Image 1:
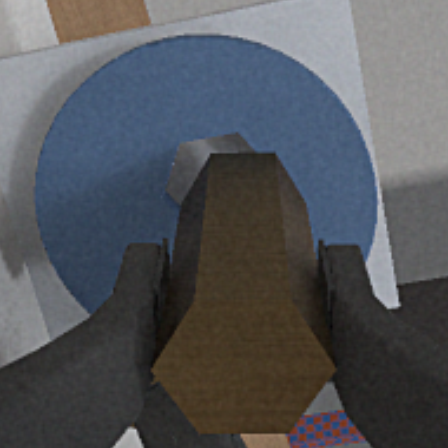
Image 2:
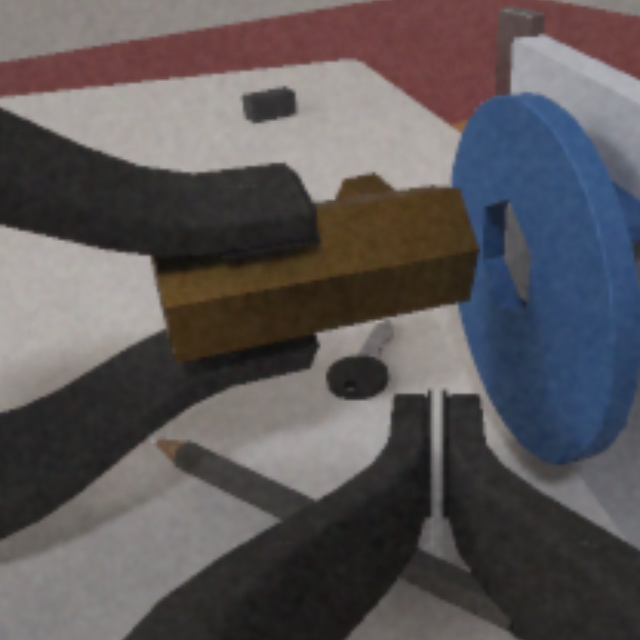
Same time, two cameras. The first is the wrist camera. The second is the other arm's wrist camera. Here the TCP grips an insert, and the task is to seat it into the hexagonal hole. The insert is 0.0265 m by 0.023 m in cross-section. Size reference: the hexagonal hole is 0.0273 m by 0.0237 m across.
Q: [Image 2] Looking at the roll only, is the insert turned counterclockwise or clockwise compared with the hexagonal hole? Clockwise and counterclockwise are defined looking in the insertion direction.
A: Clockwise
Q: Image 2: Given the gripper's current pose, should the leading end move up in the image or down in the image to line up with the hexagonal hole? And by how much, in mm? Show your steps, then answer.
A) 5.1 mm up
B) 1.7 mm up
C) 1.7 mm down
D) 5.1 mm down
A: Leading end at (450, 241), hexagonal hole at (504, 257)
Gap along the axis ≈ 13.0 mm
Pushed straight in, it lands at (507, 232)
Its miss has a component of 23.8 px up in the image
Scale that way ≈ 4.63 px/mm
Offset = 23.8 / 4.63 = 5.1 mm
Answer: D
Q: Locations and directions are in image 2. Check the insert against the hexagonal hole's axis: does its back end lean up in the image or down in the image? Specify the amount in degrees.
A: Down, 1°
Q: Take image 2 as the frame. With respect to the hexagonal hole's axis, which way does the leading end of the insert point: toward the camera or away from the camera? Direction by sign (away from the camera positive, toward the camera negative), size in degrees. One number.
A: +5
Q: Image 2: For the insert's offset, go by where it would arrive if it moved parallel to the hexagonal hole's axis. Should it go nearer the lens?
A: No
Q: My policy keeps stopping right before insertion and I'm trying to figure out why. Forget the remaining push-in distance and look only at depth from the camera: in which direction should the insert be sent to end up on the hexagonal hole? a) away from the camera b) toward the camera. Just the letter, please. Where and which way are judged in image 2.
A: a
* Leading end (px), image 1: (243, 203)
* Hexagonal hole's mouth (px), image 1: (219, 187)
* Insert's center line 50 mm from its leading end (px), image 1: (243, 336)
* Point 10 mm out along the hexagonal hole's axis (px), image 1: (215, 202)
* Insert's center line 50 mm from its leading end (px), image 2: (207, 285)
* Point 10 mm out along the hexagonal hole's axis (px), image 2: (462, 264)
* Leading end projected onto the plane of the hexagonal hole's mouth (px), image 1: (246, 184)
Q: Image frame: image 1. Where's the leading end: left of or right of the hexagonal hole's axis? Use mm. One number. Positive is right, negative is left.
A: +5.9
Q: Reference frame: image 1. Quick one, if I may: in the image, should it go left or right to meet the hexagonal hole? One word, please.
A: left
